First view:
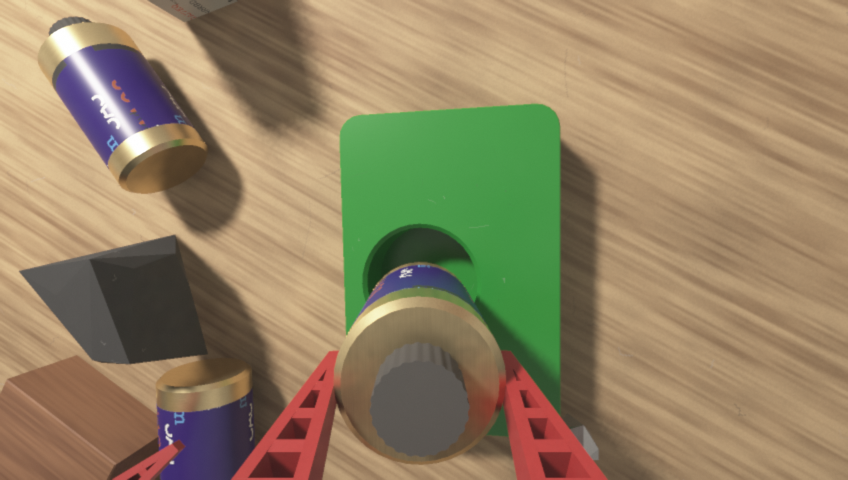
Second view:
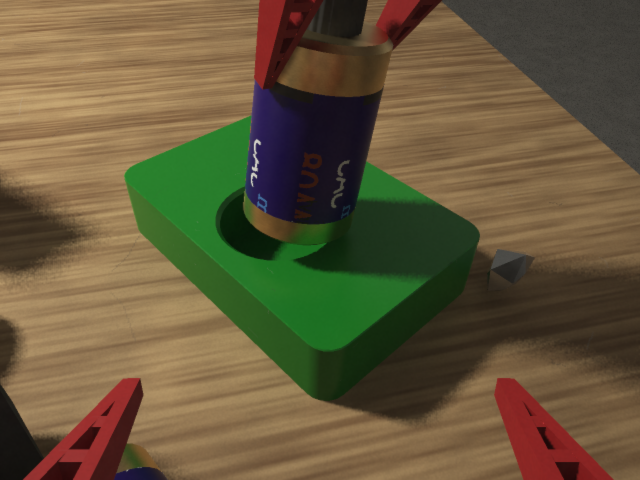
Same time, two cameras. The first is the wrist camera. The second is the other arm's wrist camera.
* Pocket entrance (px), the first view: [420, 284]
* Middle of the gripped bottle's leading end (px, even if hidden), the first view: [420, 313]
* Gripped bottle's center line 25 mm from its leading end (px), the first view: [420, 331]
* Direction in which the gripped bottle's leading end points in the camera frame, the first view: [0.00, -0.07, 1.00]
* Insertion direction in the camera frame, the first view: [0.18, -0.07, 0.98]
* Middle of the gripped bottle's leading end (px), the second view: [297, 215]
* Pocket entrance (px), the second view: [278, 216]
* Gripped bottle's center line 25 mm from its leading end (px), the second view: [307, 156]
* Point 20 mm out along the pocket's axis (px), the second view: [276, 175]
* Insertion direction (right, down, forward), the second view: [-0.02, 0.73, 0.68]
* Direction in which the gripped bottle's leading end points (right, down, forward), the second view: [-0.16, 0.80, 0.58]
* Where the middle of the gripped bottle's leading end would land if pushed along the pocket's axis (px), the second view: [297, 228]
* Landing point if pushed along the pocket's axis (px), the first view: [423, 309]
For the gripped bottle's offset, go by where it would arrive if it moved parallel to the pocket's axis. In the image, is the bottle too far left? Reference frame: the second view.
No
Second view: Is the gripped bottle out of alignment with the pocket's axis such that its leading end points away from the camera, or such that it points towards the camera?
Towards
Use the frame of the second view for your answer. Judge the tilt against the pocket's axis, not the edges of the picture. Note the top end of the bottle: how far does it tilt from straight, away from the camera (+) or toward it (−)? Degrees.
6°
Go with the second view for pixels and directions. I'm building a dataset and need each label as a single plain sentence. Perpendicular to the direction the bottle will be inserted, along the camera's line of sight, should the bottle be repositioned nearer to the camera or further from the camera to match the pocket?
It should be repositioned further from the camera.
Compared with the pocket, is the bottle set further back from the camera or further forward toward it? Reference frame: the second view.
Further forward
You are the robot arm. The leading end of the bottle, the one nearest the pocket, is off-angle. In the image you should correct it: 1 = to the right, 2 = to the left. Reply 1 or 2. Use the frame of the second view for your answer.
1
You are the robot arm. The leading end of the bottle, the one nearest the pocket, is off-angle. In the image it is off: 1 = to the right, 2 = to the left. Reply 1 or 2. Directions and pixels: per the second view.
2
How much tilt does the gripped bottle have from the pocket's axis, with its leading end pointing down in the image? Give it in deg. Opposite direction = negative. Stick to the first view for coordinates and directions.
0
